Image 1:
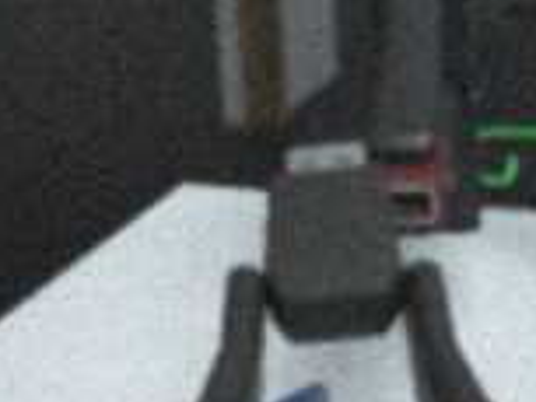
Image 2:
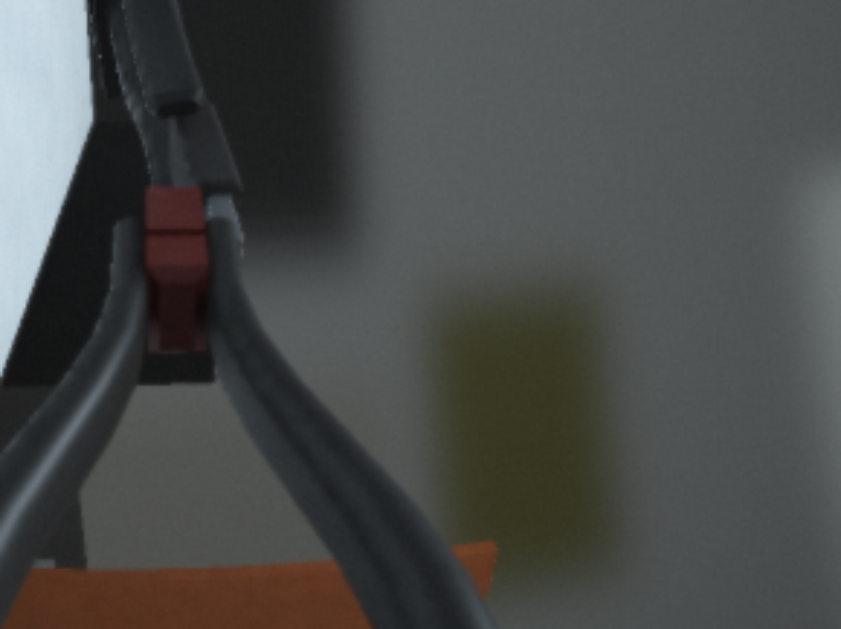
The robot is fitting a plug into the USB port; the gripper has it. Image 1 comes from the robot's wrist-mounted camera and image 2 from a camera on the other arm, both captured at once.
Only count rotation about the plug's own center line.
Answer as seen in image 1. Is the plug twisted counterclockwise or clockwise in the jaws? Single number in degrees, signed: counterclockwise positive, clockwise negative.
5
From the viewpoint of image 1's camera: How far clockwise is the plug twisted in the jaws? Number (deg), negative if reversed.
-5
